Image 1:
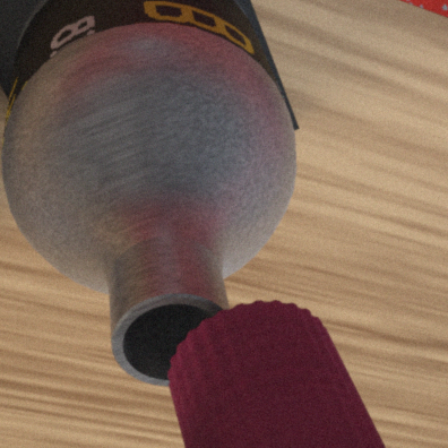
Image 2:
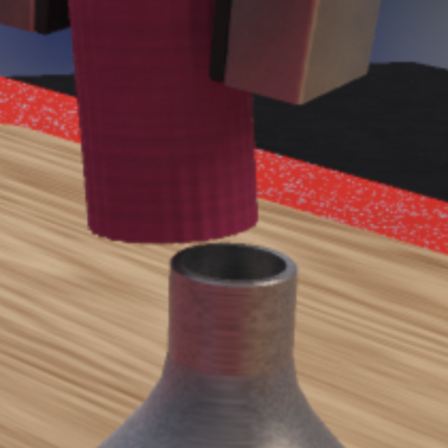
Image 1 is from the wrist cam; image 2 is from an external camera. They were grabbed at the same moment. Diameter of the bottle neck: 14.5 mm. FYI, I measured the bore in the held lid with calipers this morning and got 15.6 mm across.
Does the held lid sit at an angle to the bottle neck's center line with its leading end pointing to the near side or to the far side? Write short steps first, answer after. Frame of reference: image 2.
If it were straight, the held lid would be seen about 72° from end-on
It's seen about 76° from end-on
Its back end leans 76 - 72 = 4° to the far side, so its leading end points to the near side
Answer: Near side
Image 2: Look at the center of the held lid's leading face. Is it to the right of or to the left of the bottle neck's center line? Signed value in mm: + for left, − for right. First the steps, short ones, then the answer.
Leading end at [173, 223], bottle neck at [234, 262]
Gap along the axis ≈ 2.5 mm
Pushed straight on, it lands at [173, 244]
Its miss has a component of 61.2 px left
Scale that way ≈ 8.84 px/mm
Offset = 61.2 / 8.84 = 6.9 mm
Answer: 6.9
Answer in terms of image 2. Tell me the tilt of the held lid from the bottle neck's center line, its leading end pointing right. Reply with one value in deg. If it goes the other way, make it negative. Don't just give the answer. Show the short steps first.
Leading end at [173, 223]
20 mm back along its center line: [161, 45]
If it were straight, that would be at [177, 47]
The difference has a component of 16.4 px left
At about 9.21 px/mm, that's 16.4 / 9.21 = 1.8 mm
Its back end leans asin(1.8 / 20) = 5° that way, so its leading end points right
Answer: 5
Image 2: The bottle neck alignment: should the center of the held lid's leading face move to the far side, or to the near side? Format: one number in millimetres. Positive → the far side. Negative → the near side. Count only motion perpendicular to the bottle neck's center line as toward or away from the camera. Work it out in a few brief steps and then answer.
Image 2: leading end at [173, 223], bottle neck at [234, 262]
Image 1: leading end at [249, 363], bottle neck at [173, 343]
Let g be the gap along the axis, d the offset away from image 2's camera, and s the offset to the right in image 2
s ≈ -6.9 mm
In image 2 it looks 4.1 mm out along the axis: 0.95 g + 0.33 d + 0.01 s = 4.1
In image 1 it looks 3.4 mm out along the axis: 0.7 g + 0.66 d + 0.27 s = 3.4
Solving: g = 2.6 mm, d = 5.3 mm
Answer: -5.3
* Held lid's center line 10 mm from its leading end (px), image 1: [276, 434]
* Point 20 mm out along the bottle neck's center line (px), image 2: [240, 86]
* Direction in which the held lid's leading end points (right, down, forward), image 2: [0.01, 0.92, 0.39]
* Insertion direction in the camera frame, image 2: [-0.09, 0.89, 0.44]
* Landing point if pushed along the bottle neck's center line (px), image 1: [246, 347]
